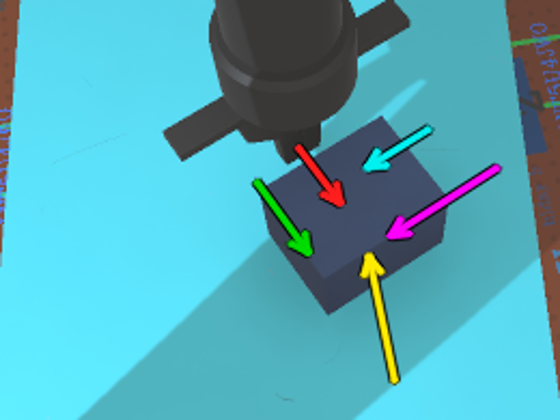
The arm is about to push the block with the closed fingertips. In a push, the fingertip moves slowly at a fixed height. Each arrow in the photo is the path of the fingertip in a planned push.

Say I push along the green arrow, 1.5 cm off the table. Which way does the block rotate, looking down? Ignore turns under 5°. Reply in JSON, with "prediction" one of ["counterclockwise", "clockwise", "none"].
{"prediction": "counterclockwise"}

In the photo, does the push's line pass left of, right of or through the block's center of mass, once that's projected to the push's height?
Left of it

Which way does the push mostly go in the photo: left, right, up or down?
down

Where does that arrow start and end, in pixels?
From [257, 182] to [308, 252]
